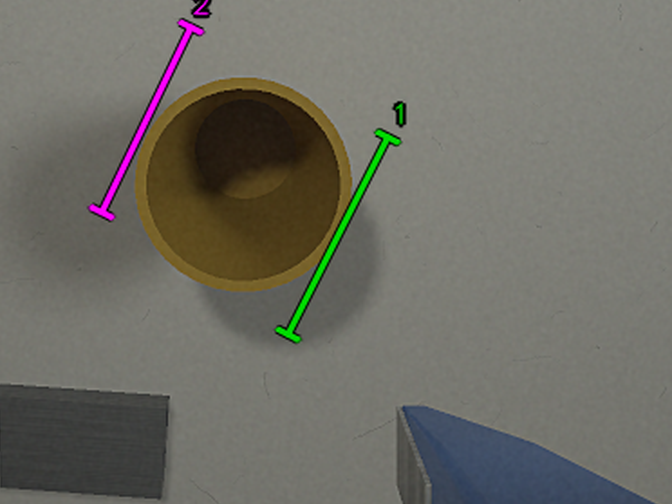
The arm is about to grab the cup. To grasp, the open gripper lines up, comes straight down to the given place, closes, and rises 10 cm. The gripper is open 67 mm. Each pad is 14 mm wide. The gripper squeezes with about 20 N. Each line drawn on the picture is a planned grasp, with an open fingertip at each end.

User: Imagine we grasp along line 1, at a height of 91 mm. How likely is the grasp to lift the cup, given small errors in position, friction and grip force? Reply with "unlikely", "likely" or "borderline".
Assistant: unlikely
